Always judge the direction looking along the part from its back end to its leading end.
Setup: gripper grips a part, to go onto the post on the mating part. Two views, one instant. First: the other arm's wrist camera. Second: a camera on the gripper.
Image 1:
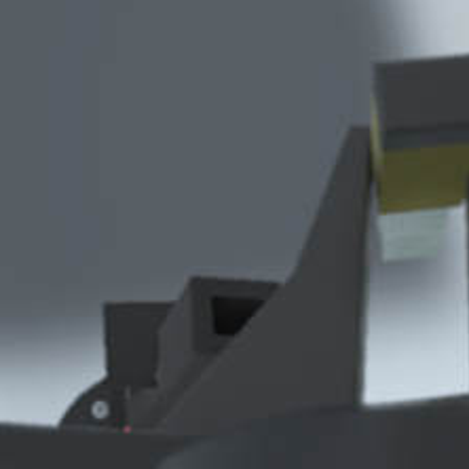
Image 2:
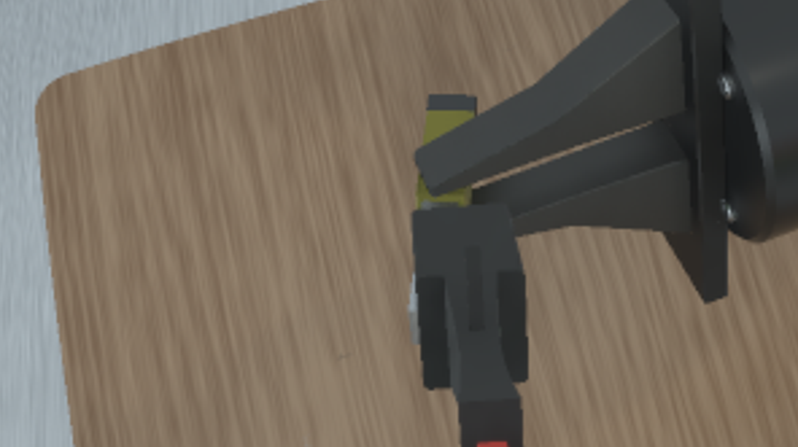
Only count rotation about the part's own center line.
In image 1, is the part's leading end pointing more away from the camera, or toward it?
Toward
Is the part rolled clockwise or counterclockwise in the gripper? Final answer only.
Counterclockwise
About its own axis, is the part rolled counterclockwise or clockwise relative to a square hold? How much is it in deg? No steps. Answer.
Counterclockwise, 2.2°
